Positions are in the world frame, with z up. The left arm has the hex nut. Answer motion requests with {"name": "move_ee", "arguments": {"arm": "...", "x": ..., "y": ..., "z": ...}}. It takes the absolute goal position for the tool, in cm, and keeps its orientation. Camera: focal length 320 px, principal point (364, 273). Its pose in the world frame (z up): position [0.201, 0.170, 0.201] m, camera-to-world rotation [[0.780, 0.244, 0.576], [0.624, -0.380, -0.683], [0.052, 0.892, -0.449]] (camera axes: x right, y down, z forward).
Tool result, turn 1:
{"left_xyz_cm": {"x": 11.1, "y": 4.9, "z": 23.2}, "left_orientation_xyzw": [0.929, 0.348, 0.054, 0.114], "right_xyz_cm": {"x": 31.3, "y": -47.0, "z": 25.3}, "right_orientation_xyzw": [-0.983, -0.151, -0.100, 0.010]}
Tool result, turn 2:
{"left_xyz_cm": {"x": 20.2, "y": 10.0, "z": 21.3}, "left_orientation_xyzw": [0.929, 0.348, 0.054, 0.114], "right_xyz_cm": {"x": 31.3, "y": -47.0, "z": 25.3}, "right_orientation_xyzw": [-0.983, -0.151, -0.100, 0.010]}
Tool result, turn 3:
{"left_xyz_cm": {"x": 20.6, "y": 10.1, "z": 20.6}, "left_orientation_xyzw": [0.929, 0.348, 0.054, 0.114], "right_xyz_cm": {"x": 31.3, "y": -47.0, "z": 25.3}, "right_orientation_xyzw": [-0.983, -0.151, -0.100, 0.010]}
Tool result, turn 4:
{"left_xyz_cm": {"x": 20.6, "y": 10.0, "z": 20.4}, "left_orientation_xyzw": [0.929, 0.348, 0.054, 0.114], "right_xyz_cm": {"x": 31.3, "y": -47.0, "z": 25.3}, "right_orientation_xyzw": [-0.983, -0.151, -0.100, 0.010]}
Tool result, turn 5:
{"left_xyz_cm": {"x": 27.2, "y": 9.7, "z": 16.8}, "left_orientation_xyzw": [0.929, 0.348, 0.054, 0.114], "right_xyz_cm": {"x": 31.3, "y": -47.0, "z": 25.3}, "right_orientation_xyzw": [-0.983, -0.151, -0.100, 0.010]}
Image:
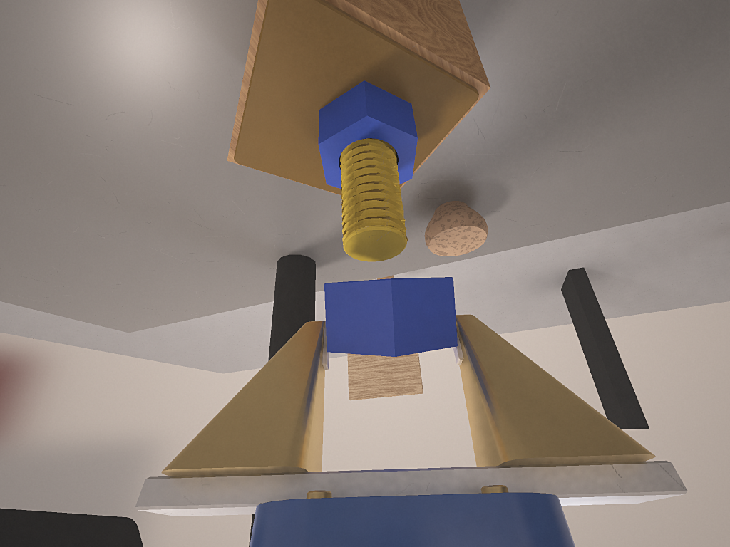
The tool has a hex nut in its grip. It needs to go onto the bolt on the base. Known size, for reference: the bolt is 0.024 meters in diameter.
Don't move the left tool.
{"name": "move_ee", "arguments": {"arm": "left", "x": 27.2, "y": 9.7, "z": 16.8}}

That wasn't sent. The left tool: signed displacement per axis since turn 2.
{"x": 7.0, "y": -0.3, "z": -4.5}

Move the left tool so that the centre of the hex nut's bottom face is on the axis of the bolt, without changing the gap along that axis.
{"name": "move_ee", "arguments": {"arm": "left", "x": 27.1, "y": 9.3, "z": 16.8}}
